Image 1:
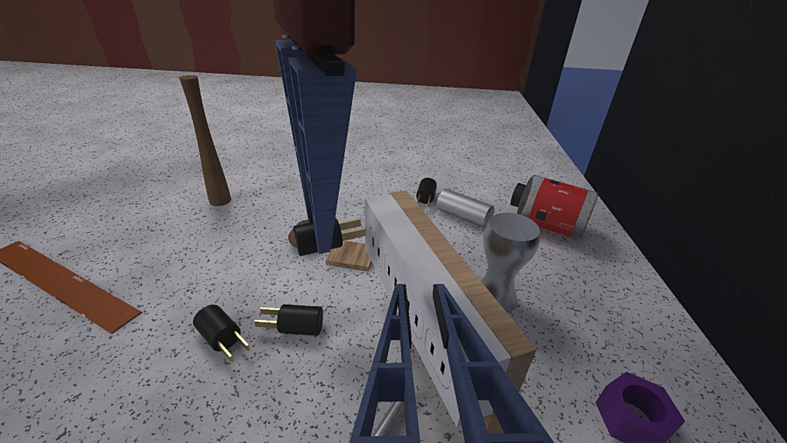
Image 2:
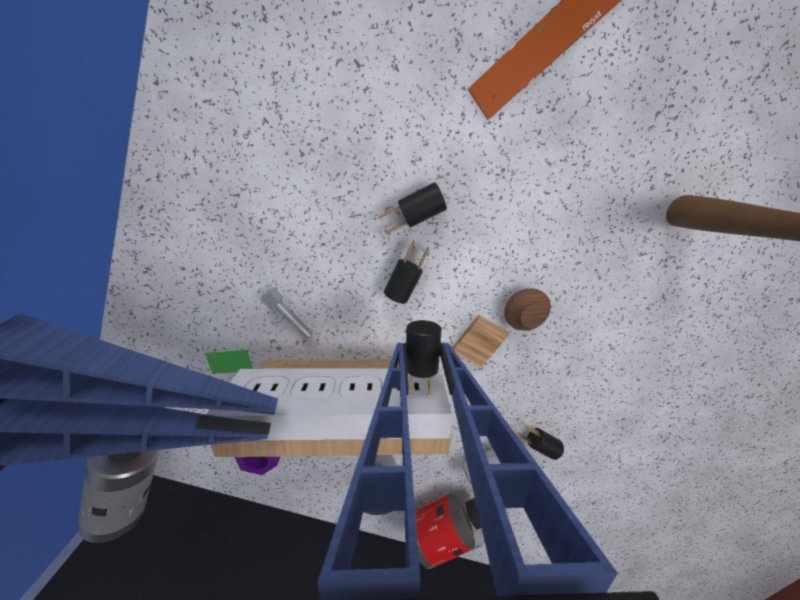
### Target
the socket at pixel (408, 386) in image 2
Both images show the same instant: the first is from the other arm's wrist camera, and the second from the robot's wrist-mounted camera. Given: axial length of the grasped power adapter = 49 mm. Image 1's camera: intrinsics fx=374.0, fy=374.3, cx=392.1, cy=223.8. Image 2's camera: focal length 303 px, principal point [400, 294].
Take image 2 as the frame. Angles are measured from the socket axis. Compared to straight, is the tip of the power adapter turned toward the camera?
Yes
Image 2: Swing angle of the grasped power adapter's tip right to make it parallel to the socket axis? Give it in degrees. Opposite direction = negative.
0
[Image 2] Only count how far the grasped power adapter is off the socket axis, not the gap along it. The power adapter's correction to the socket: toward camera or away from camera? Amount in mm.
Away from camera, 14.6 mm.
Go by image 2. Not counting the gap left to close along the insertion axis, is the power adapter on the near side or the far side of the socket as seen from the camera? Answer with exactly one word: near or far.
near
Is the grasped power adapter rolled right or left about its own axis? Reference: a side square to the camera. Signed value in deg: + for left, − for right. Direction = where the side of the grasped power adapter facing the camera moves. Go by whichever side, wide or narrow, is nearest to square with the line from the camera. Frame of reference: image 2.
-7
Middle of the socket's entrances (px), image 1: [375, 247]
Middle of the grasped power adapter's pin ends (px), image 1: [363, 226]
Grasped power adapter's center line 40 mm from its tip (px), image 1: [309, 238]
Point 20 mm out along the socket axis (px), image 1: [350, 252]
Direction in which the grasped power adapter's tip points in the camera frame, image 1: [0.94, -0.20, 0.29]
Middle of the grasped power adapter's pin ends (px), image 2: [420, 392]
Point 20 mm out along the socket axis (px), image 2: [408, 363]
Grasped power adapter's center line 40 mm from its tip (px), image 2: [423, 340]
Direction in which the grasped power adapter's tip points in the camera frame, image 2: [-0.02, 0.94, 0.34]
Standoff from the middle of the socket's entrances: 7.6 mm
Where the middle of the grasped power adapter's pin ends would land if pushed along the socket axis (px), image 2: [419, 401]
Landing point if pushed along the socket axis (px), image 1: [372, 225]
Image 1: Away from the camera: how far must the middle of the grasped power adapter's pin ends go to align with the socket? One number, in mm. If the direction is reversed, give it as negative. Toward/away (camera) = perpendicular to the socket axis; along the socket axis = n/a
3.7
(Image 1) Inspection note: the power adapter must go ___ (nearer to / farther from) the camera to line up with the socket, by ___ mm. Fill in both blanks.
Farther from, 3.7 mm
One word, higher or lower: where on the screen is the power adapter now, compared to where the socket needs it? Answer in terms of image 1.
higher
